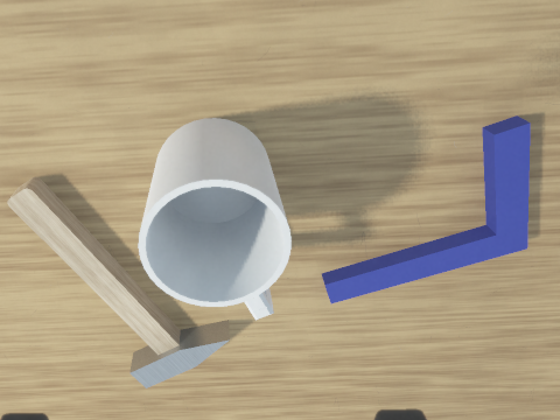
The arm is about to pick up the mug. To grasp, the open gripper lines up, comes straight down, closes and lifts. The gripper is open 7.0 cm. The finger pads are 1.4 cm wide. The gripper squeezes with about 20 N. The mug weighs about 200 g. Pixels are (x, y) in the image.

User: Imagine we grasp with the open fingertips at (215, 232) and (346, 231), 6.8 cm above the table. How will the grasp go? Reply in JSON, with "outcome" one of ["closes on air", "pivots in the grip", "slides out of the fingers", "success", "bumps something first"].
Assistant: {"outcome": "success"}
